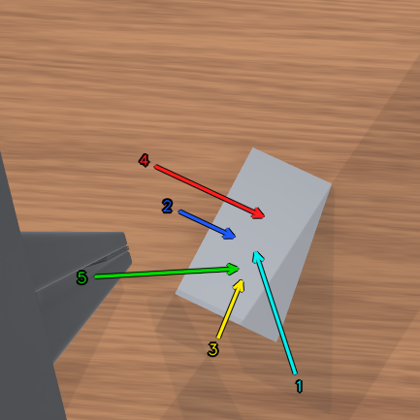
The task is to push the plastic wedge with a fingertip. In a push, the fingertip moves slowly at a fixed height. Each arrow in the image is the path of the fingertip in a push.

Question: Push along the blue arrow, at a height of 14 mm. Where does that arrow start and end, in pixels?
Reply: From (180, 211) to (232, 236)

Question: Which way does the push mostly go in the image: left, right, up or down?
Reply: right

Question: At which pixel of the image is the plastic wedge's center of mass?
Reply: (254, 248)

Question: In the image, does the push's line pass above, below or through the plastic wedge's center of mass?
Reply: Through it

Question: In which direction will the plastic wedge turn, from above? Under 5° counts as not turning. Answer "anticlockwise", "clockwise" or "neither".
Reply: neither
